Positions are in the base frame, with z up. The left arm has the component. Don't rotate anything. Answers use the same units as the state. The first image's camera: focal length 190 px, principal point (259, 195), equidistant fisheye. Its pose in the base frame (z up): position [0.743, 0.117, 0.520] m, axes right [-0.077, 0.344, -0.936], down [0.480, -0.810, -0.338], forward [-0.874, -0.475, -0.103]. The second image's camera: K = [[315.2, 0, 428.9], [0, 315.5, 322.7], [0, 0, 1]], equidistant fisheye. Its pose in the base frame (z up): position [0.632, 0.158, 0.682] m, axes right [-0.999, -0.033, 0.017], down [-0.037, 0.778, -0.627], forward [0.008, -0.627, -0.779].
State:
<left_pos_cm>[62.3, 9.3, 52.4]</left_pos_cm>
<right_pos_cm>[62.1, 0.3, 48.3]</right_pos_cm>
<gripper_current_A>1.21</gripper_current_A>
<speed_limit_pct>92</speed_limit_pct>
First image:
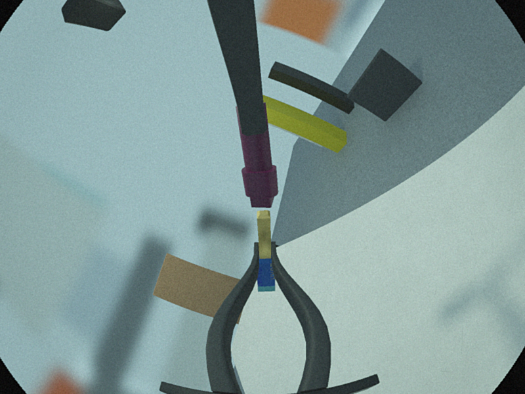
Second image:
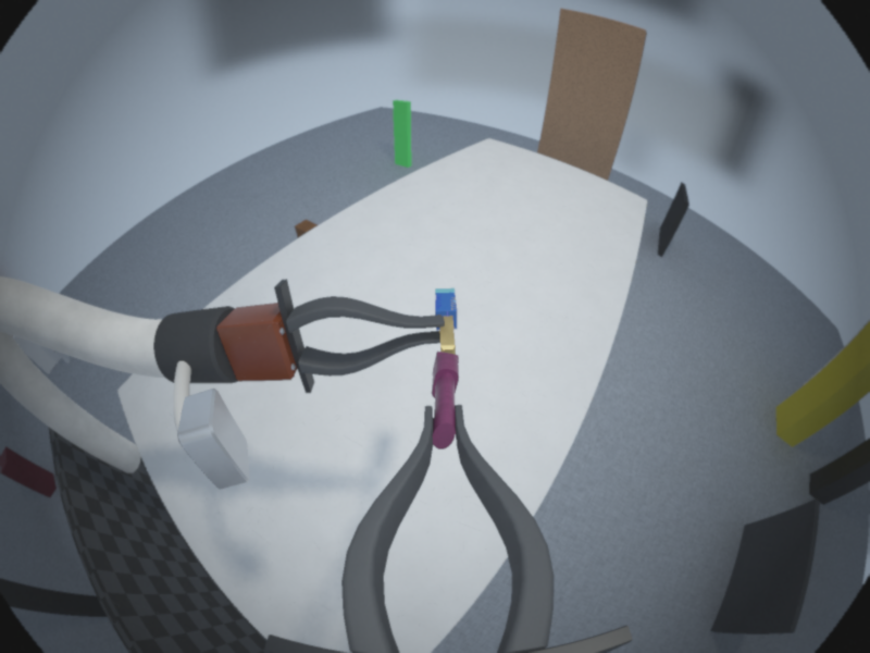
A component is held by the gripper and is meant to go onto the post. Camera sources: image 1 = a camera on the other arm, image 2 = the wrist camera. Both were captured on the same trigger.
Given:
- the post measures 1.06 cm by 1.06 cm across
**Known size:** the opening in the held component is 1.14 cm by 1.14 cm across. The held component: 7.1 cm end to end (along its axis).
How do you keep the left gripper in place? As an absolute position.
[62.3, 9.3, 52.4]
